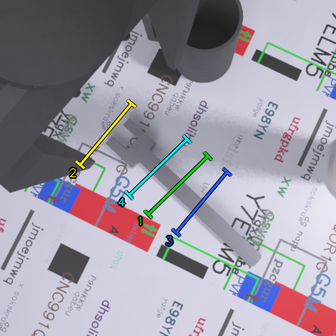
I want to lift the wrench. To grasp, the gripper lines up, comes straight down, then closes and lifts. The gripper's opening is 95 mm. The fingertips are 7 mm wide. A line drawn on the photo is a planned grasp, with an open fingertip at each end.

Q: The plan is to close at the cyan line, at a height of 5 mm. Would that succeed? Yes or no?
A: Yes
